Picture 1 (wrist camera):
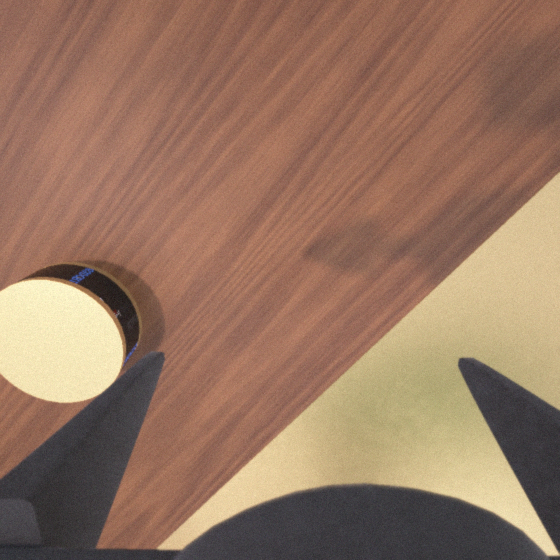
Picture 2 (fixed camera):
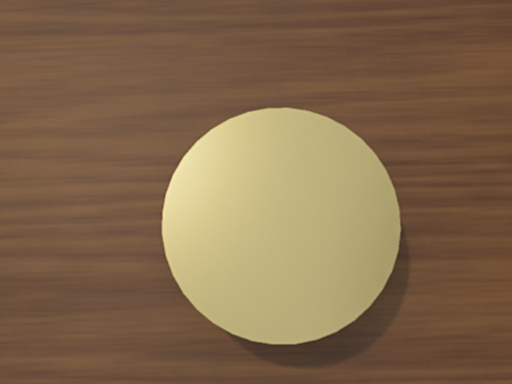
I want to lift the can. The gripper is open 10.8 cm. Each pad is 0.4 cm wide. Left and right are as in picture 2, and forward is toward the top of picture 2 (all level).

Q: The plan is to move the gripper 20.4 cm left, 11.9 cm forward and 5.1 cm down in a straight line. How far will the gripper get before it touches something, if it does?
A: All the way
